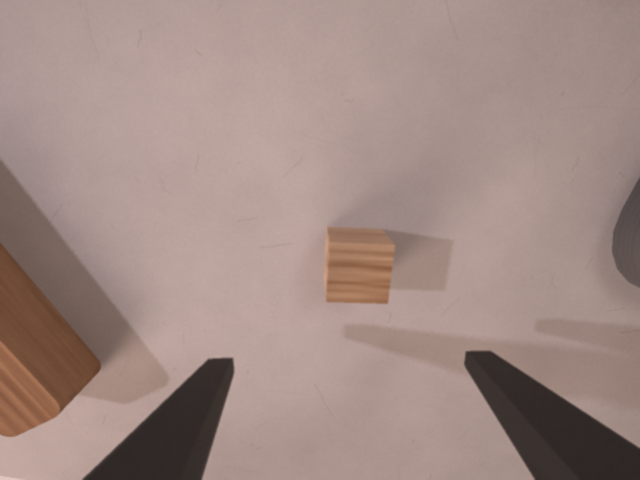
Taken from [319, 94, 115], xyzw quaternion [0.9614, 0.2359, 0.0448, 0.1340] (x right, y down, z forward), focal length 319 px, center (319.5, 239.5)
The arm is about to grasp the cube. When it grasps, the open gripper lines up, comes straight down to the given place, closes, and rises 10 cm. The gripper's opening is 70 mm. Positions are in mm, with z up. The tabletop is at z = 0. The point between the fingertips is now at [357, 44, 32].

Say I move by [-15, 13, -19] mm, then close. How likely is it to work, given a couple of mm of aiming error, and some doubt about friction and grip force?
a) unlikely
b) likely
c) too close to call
b

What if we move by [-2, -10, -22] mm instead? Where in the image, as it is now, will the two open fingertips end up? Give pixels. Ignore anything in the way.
[230, 344] and [417, 339]

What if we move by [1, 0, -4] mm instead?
[240, 357] and [462, 351]

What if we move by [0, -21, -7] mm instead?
[214, 397] and [420, 391]

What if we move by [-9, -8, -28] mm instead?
[221, 322] and [401, 318]

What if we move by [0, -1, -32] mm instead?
[252, 313] and [427, 309]
